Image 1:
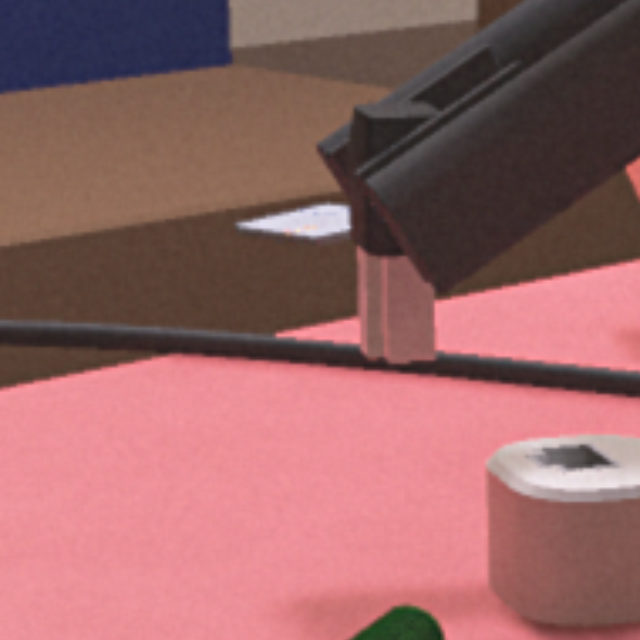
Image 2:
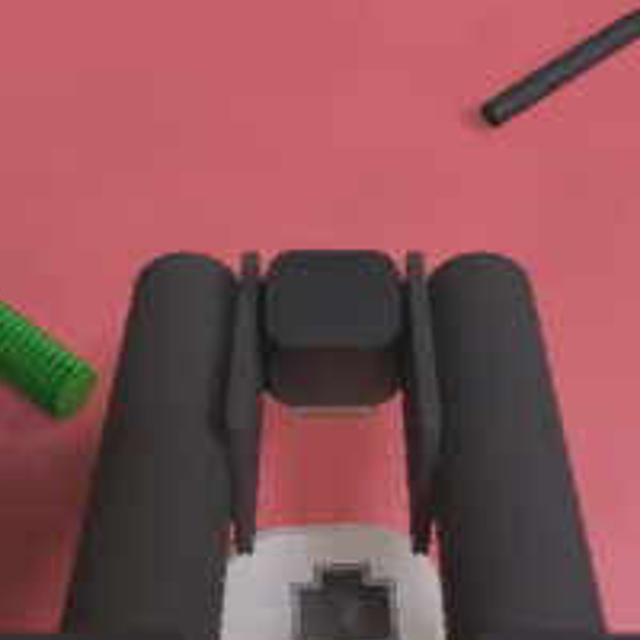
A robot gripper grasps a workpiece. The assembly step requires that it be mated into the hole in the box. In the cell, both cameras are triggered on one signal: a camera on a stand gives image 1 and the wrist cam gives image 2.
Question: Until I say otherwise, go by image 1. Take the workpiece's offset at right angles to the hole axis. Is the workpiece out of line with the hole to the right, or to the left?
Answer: left
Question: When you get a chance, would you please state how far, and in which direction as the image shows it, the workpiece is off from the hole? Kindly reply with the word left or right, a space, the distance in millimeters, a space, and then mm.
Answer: left 24 mm
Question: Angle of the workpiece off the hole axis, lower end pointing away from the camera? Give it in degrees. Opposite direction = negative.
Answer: 0
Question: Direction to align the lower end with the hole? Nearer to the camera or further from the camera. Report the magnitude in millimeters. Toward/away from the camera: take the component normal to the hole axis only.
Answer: 8 mm further
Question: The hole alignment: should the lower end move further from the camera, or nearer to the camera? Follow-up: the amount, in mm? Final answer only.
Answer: 8 mm further
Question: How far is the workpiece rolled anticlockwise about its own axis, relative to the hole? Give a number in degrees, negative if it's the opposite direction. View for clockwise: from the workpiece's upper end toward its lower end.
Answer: -3
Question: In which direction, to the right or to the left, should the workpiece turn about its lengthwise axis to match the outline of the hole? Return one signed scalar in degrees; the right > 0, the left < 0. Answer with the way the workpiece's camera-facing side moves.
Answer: +3
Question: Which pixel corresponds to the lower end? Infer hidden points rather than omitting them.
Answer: (403, 352)
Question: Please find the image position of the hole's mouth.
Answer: (577, 457)
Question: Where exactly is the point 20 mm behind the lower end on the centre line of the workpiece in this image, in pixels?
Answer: (399, 210)
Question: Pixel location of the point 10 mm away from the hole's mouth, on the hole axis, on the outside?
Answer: (576, 389)
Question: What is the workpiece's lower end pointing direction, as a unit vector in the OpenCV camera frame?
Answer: [-0.01, 0.96, 0.28]
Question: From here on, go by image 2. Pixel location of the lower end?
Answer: (332, 394)
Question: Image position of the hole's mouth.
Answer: (344, 614)
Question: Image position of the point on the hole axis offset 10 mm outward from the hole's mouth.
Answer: (345, 606)
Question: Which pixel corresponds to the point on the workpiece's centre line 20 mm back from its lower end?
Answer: (332, 342)
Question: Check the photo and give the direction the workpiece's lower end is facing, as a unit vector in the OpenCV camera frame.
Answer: [0.00, 0.32, 0.95]
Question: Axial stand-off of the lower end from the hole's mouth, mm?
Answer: 18 mm
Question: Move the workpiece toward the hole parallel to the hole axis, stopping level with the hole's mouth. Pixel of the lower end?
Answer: (332, 429)
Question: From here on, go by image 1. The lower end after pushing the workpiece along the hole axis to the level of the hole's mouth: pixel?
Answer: (405, 474)
